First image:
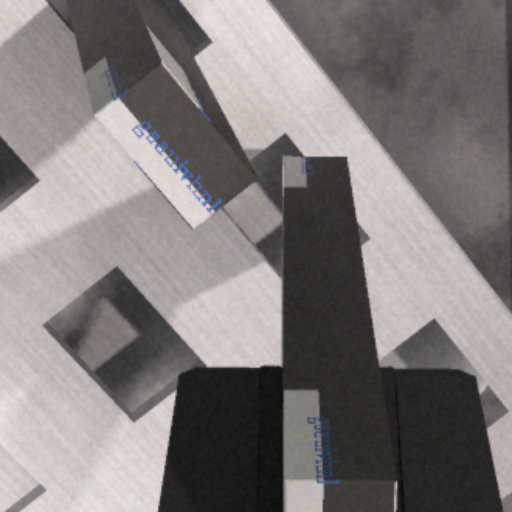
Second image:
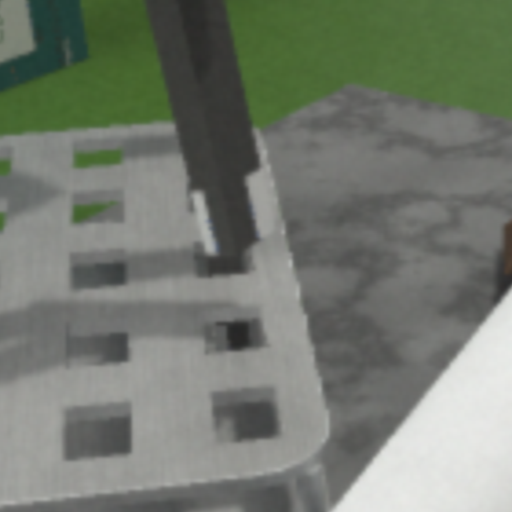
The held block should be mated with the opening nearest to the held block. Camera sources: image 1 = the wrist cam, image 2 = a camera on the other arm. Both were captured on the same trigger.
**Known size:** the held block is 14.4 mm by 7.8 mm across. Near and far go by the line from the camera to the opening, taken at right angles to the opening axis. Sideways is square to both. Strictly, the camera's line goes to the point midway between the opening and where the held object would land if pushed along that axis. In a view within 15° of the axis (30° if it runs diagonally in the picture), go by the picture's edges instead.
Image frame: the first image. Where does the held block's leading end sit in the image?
[313, 212]
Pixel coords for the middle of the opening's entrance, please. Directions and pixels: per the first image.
[290, 216]
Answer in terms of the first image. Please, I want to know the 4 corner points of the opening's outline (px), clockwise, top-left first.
[208, 193], [285, 132], [370, 238], [295, 297]
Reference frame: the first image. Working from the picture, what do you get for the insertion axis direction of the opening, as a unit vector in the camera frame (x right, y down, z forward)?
[-0.17, -0.36, 0.92]
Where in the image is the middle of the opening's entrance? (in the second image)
[233, 328]
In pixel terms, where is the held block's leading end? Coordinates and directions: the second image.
[241, 242]
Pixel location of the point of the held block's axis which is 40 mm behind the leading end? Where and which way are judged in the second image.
[196, 49]
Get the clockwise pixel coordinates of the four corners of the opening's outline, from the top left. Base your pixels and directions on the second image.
[200, 310], [260, 304], [268, 347], [205, 354]
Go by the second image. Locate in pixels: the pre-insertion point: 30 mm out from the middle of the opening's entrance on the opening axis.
[219, 196]
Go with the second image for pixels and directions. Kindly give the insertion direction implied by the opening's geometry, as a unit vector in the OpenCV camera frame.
[0.02, 0.81, 0.58]
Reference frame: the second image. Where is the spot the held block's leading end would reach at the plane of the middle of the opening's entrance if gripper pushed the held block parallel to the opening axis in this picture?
[249, 315]
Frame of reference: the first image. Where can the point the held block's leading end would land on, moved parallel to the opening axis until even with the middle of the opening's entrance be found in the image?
[289, 171]
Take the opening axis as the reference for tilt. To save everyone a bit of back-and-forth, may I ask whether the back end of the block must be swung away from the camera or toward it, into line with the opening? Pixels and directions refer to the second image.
Toward
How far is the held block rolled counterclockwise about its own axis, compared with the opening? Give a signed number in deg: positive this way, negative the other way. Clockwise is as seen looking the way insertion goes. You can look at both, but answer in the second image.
-38
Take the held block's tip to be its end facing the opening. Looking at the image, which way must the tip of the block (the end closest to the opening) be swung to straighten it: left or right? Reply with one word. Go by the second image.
left
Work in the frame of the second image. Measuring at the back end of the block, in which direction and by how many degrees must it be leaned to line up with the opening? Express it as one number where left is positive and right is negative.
-7°
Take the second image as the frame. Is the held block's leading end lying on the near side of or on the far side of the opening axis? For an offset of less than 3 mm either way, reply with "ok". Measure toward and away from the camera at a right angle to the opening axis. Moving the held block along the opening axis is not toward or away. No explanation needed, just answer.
far side
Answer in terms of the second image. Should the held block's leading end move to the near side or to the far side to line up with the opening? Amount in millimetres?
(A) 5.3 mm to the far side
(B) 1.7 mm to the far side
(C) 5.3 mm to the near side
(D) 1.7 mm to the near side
C
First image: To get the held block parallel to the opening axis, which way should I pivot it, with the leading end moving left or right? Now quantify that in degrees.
left, 8 deg
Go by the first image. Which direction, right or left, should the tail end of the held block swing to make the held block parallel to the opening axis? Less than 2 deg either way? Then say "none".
right
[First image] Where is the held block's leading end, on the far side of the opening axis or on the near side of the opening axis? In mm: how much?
near side, 5.7 mm
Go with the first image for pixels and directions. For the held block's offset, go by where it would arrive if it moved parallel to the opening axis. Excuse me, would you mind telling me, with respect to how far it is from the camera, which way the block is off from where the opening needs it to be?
Too near the camera
